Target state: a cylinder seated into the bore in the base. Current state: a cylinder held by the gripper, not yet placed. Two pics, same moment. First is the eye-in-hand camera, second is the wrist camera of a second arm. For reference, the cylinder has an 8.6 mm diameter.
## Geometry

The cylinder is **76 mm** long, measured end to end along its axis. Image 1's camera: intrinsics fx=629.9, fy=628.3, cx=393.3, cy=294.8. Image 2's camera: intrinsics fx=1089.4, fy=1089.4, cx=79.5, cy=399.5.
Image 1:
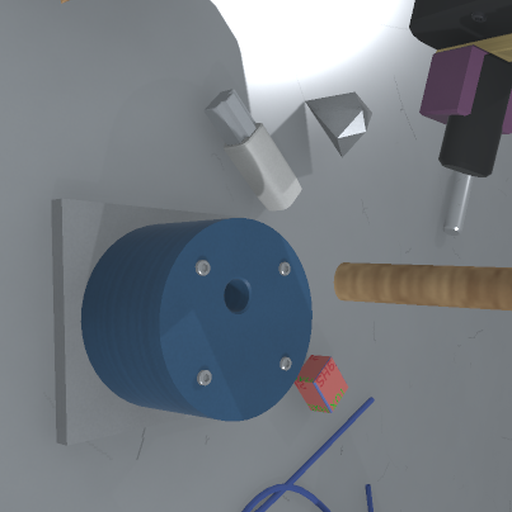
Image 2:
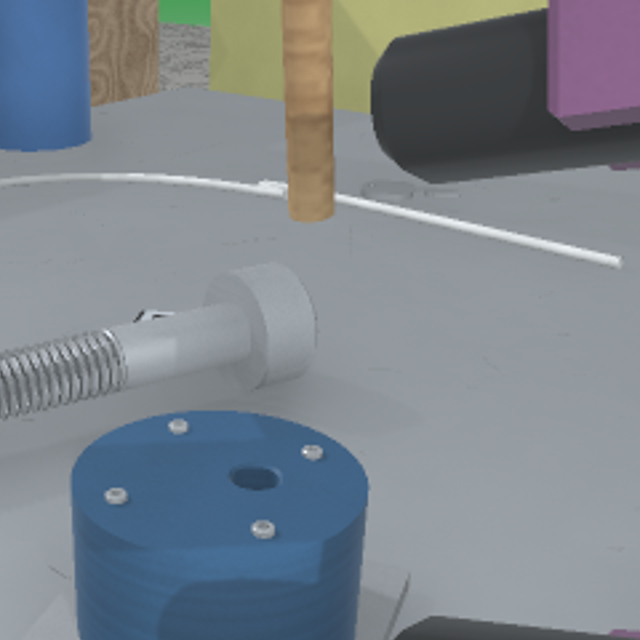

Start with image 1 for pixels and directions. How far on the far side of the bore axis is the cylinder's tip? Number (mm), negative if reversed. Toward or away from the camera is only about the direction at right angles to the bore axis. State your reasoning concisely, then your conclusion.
Image 1: tip at [343, 281], bore at [238, 295]
Image 2: tip at [311, 213], bore at [255, 476]
Let g be the gap along the axis, d the offset away from image 1's camera, and s the offset downward in image 1
s ≈ -3.7 mm
In image 1 it looks 22.9 mm out along the axis: 0.68 g + 0.73 d + 0.01 s = 22.9
In image 2 it looks 50.5 mm out along the axis: 0.87 g - 0.47 d + 0.16 s = 50.5
Solving: g = 50.4 mm, d = -15.5 mm
=> -15.5
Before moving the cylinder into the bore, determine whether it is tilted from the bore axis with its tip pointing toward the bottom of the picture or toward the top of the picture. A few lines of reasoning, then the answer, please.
Tip at [343, 281]
30 mm back along its center line: [471, 287]
If it were straight, that would be at [463, 281]
The difference has a component of 5.7 px toward the bottom of the picture
At about 4.96 px/mm, that's 5.7 / 4.96 = 1.1 mm
Its rear end leans asin(1.1 / 30) = 2° that way, so its tip points toward the top of the picture
=> Up
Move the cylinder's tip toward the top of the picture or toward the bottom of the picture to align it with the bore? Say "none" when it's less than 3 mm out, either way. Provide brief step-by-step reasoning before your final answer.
Tip at [343, 281], bore at [238, 295]
Gap along the axis ≈ 50.4 mm
Pushed straight in, it lands at [194, 281]
Its miss has a component of 13.4 px toward the top of the picture
Scale that way ≈ 3.58 px/mm
Offset = 13.4 / 3.58 = 3.7 mm
=> Down
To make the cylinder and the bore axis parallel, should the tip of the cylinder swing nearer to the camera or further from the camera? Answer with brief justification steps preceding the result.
Tip at [343, 281]
30 mm back along its center line: [471, 287]
If it were straight, that would be at [463, 281]
The difference has a component of 8.9 px further from the camera
At about 2.22 px/mm, that's 8.9 / 2.22 = 4.0 mm
Its rear end leans asin(4.0 / 30) = 8° that way, so its tip points nearer to the camera
=> Further
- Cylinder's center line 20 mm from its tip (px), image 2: [309, 110]
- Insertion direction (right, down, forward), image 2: [0.04, 0.90, 0.44]
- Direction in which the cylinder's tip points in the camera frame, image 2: [0.13, 0.84, 0.52]
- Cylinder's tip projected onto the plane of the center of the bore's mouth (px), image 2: [298, 445]
